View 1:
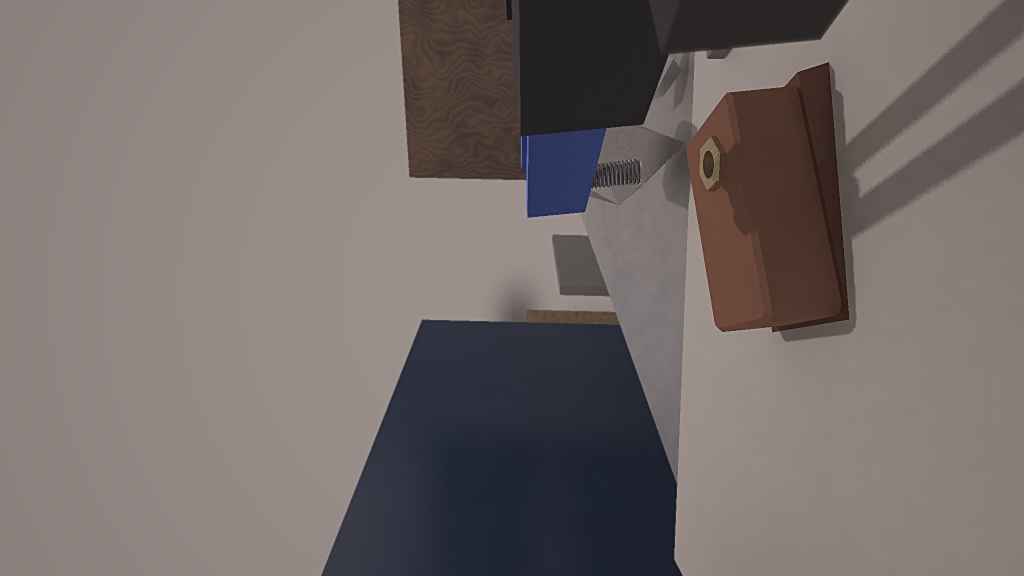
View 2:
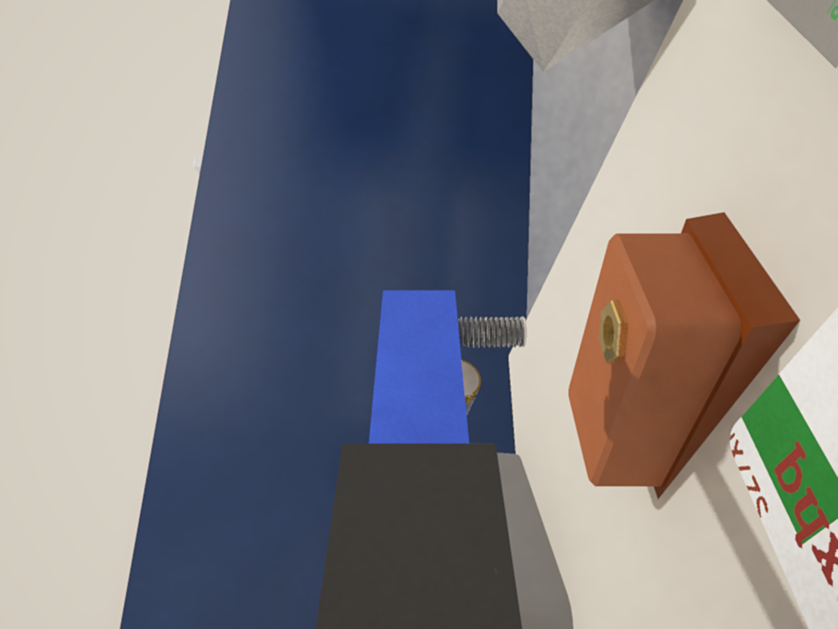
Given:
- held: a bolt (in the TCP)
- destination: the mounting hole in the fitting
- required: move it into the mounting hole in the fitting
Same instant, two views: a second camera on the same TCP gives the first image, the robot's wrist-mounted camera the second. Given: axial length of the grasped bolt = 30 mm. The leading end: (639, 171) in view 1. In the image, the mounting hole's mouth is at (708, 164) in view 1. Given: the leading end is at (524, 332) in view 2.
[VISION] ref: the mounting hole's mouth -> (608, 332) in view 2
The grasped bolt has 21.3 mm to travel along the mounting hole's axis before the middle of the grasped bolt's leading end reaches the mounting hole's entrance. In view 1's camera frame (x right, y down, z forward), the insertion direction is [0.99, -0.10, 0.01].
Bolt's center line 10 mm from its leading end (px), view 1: (607, 174)
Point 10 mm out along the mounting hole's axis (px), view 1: (676, 167)
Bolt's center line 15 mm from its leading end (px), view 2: (464, 332)
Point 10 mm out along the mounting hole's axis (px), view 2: (568, 332)
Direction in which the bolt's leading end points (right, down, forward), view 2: [1.00, 0.00, 0.00]
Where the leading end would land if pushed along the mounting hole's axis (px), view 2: (608, 332)
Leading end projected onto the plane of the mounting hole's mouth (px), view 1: (708, 164)
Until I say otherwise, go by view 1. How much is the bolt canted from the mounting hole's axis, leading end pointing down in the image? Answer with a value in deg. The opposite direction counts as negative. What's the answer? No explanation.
0
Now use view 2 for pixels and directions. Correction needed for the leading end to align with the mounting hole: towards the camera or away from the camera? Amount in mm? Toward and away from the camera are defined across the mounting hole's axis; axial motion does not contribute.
0.0 mm
